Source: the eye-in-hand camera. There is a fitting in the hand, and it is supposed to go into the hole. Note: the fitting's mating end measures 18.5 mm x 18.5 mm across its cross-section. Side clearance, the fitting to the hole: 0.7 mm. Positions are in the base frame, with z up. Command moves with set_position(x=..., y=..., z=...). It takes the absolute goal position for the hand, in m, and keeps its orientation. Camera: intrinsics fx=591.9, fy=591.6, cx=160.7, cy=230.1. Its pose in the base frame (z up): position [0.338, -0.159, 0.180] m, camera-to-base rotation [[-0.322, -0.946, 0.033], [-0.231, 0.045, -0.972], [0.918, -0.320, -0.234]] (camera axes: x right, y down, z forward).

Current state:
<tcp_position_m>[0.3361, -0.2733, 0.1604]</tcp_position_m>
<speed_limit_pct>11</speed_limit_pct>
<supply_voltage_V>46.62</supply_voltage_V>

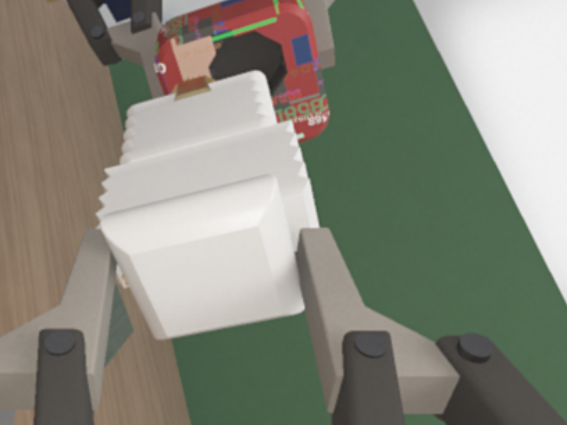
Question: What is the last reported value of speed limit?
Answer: 11%

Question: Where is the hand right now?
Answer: [0.3361, -0.2733, 0.1604]
